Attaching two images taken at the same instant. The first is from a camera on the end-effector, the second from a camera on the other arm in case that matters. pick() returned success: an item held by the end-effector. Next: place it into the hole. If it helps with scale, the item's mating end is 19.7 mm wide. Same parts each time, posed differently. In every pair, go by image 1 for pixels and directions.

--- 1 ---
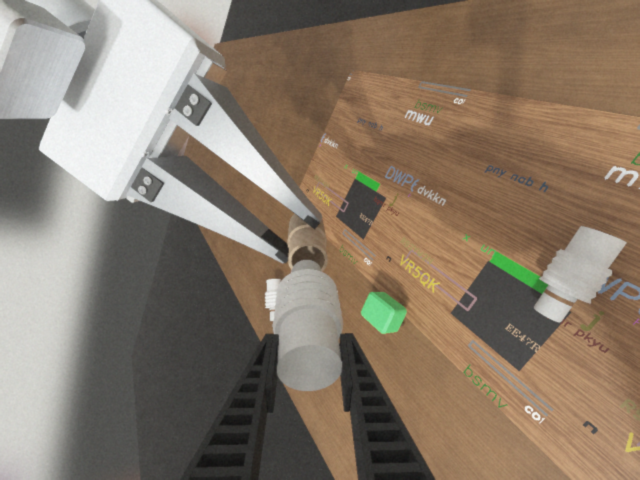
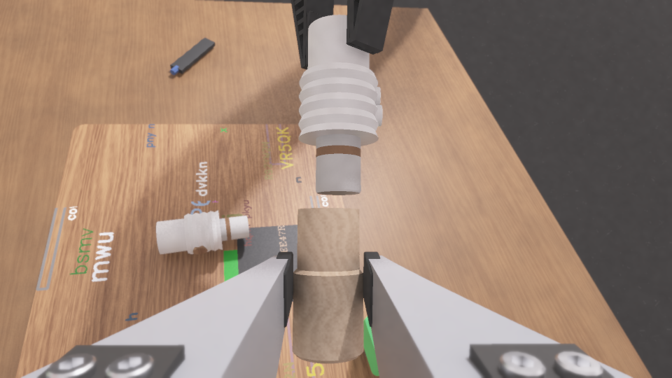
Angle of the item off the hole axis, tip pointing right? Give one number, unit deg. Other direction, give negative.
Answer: 0.0

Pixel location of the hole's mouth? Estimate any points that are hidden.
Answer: [308, 260]

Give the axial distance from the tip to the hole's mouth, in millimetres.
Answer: 7.2 mm

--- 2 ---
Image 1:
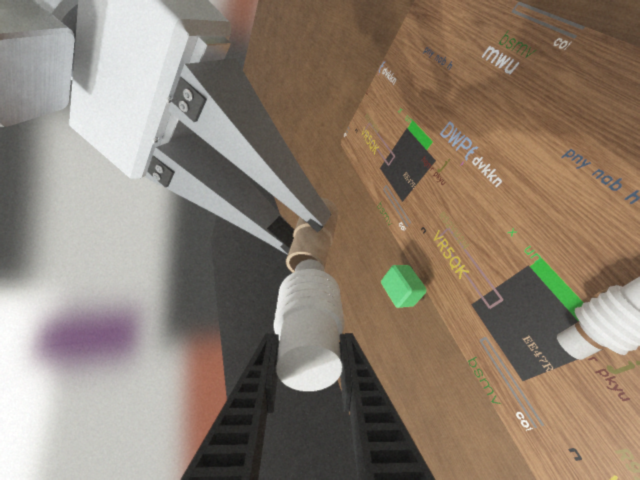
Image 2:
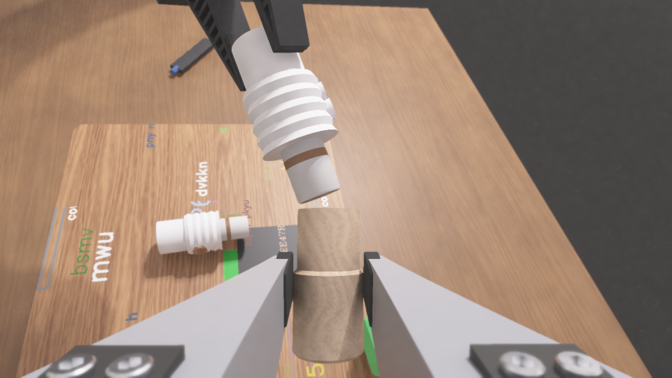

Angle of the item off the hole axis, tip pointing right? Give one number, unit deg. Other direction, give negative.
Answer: -7.6

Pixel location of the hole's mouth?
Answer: [305, 265]

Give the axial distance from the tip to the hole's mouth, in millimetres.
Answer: 5.9 mm

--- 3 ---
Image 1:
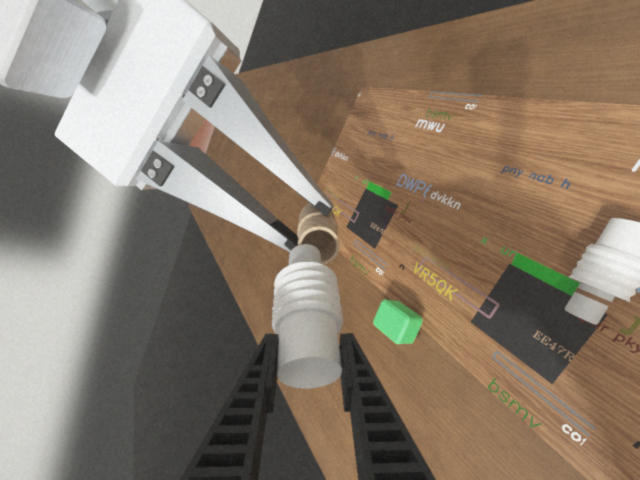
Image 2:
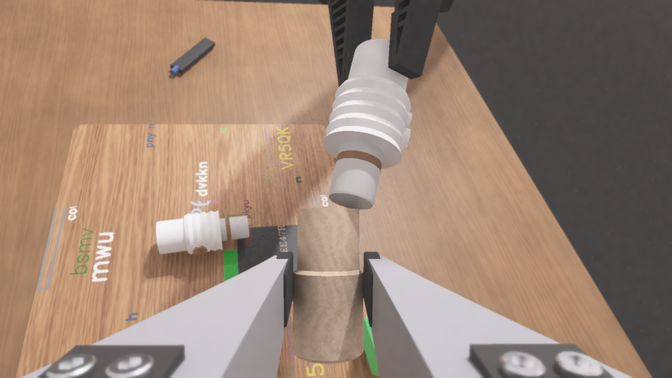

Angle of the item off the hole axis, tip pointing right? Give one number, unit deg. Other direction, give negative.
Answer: -2.4

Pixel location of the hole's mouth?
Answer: [318, 246]

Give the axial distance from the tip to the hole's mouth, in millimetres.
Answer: 3.1 mm

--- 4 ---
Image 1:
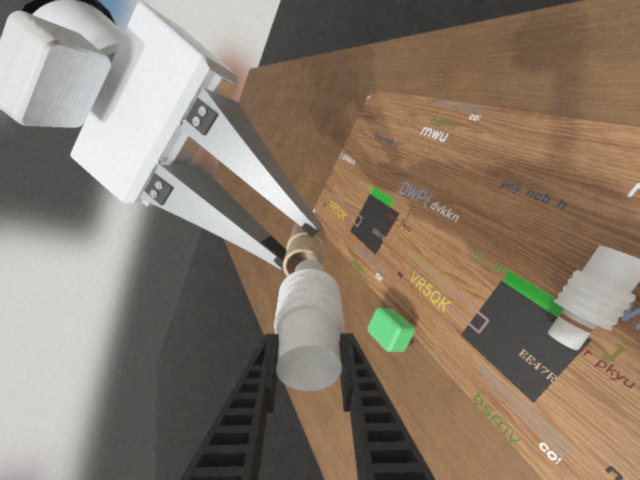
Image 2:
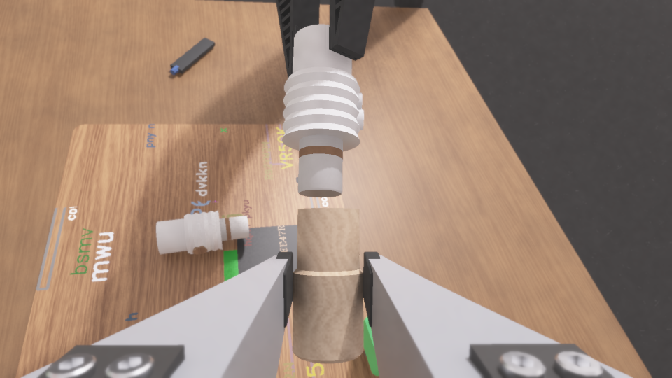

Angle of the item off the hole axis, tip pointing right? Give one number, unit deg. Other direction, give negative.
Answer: -4.3

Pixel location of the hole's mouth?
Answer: [302, 266]

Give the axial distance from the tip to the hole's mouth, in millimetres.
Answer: 7.2 mm

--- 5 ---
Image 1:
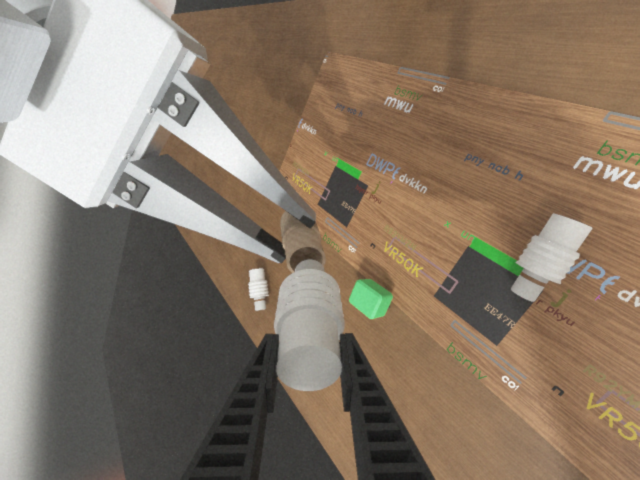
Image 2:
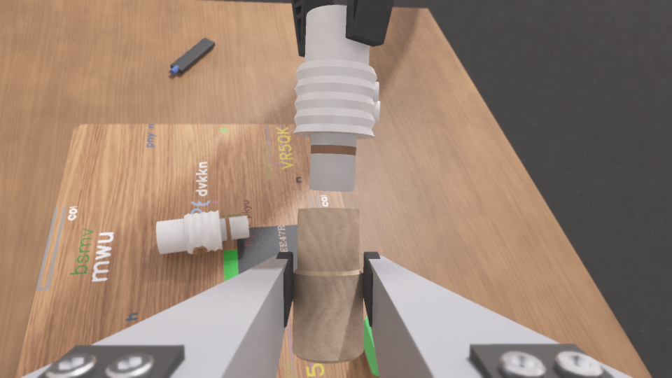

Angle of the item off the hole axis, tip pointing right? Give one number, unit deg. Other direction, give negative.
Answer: 7.2

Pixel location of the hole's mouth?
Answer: [306, 261]

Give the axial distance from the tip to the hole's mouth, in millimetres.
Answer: 8.6 mm

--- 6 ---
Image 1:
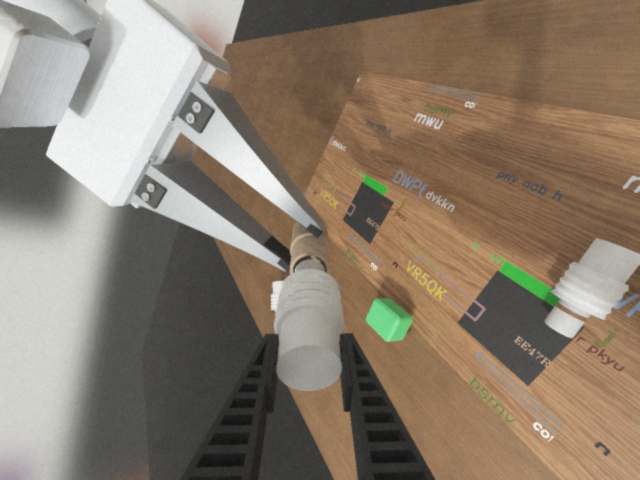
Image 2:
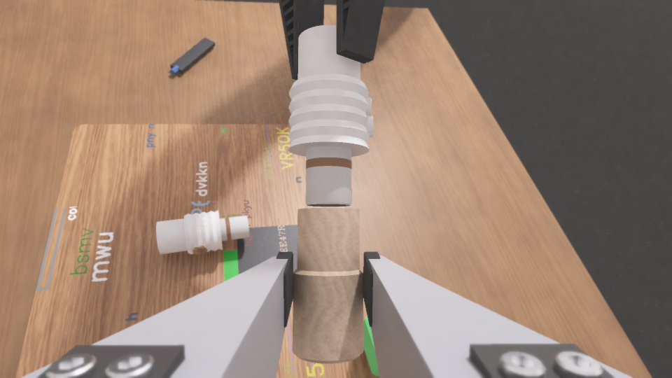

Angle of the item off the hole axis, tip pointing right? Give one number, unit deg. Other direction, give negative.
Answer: 0.0

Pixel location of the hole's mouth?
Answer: [309, 270]

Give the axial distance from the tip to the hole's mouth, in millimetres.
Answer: 1.8 mm
